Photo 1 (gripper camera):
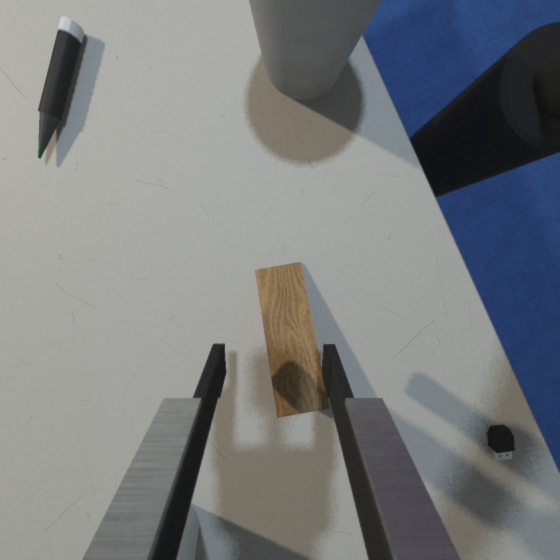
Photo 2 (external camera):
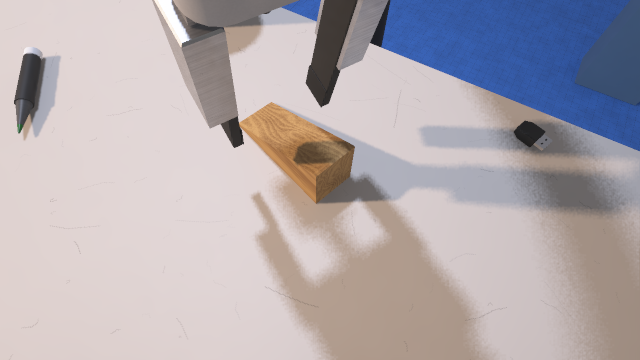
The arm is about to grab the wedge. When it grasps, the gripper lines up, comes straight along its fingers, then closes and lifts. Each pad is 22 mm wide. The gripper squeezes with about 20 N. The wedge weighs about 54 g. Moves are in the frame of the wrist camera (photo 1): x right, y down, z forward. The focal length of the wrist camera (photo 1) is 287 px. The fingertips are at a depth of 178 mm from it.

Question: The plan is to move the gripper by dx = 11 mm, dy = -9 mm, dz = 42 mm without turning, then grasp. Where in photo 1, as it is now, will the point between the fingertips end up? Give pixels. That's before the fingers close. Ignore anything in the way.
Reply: (290, 332)

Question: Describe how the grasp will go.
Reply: It's held firmly, and lifts cleanly.

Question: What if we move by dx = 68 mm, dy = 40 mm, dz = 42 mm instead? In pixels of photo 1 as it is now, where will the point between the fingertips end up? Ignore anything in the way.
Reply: (364, 395)

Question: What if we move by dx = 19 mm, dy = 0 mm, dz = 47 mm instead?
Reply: (299, 341)

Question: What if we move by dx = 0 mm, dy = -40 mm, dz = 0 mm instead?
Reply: (274, 294)

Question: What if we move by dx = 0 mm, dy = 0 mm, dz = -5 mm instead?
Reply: (273, 360)

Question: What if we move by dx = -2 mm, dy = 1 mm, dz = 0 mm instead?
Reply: (270, 359)

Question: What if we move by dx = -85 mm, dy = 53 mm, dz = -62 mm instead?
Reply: (61, 531)
